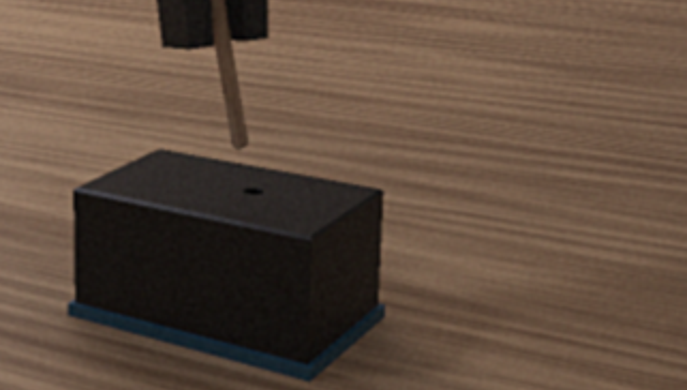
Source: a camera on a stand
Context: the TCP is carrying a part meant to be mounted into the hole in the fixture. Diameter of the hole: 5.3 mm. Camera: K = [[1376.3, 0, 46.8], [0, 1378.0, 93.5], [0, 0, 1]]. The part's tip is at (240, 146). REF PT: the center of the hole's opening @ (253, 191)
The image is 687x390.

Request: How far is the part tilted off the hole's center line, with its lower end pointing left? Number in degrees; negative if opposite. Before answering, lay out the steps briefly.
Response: Lower end at (240, 146)
30 mm back along its center line: (222, 38)
If it were straight, that would be at (242, 34)
The difference has a component of 20.5 px left
At about 3.9 px/mm, that's 20.5 / 3.9 = 5.3 mm
Its top leans asin(5.3 / 30) = 10° that way, so its lower end points right
=> -10
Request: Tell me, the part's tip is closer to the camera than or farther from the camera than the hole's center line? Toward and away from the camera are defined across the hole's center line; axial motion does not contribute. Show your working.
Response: Lower end at (240, 146), hole at (253, 191)
Gap along the axis ≈ 10.7 mm
Pushed straight in, it lands at (240, 184)
Its miss has a component of 6.2 px farther from the camera
Scale that way ≈ 1.2 px/mm
Offset = 6.2 / 1.2 = 5.2 mm
=> farther
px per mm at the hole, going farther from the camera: 1.2
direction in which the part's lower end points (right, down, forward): [0.20, 0.94, 0.28]
